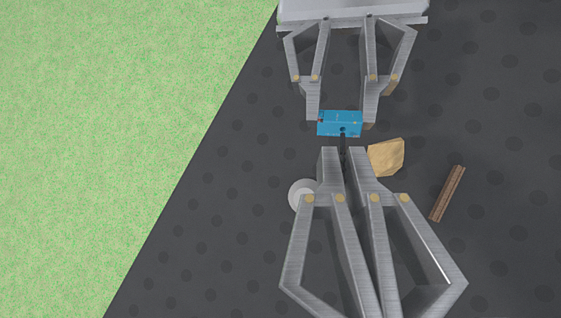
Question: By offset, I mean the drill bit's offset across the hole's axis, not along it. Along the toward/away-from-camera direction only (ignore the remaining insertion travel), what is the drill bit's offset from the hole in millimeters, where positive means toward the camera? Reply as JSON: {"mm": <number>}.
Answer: {"mm": 1.5}
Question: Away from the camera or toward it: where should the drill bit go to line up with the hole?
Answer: Away from it
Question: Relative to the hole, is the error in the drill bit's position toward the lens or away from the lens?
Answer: Toward the lens
